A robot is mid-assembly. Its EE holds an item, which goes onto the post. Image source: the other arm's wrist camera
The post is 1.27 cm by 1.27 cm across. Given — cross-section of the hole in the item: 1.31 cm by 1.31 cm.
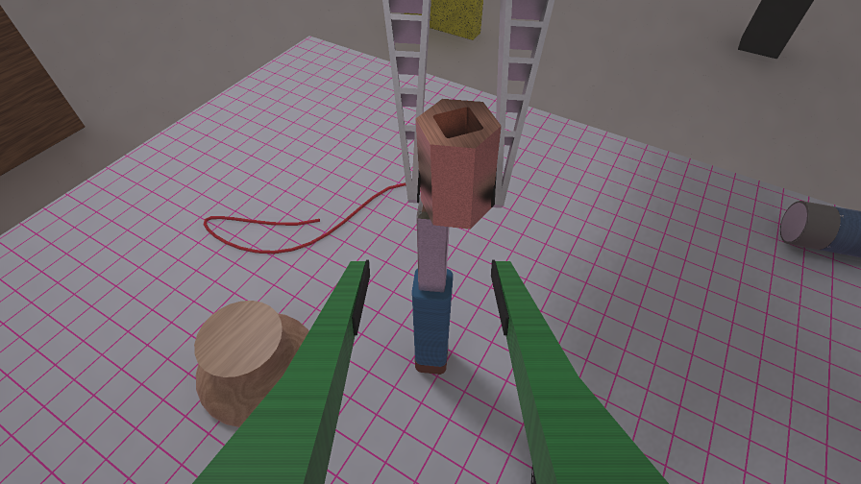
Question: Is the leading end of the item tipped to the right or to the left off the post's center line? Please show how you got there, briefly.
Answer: Leading end at [456, 204]
30 mm back along its center line: [457, 143]
If it were straight, that would be at [460, 143]
The difference has a component of 2.9 px to the left
At about 2.93 px/mm, that's 2.9 / 2.93 = 1.0 mm
Its rear end leans asin(1.0 / 30) = 2° that way, so its leading end points to the right
So: Right
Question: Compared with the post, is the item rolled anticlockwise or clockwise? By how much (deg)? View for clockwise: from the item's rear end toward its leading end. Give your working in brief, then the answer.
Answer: Across its leading end, its midline runs from [426, 212] to [484, 195]
Matched to the post, that would run from [425, 202] to [487, 206]
So it's rolled about 26° anticlockwise
So: 26° anticlockwise
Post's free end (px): [434, 204]
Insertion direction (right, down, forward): [-0.01, 0.63, 0.77]
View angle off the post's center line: 44°
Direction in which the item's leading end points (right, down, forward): [0.03, 0.62, 0.78]
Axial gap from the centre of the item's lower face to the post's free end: 0.8 mm
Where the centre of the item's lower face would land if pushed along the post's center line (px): [455, 205]
